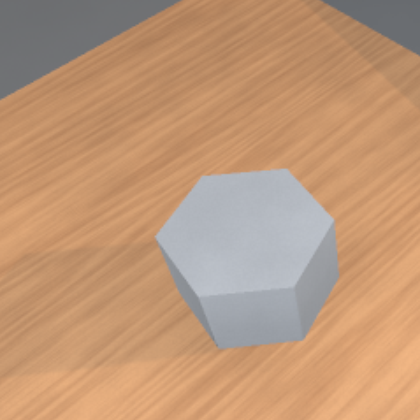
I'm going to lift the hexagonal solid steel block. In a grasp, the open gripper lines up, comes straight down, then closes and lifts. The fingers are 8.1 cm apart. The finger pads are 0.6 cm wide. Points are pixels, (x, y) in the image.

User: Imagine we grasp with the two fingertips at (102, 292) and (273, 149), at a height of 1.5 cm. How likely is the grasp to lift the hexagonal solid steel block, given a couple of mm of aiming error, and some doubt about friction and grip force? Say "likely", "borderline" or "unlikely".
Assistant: unlikely
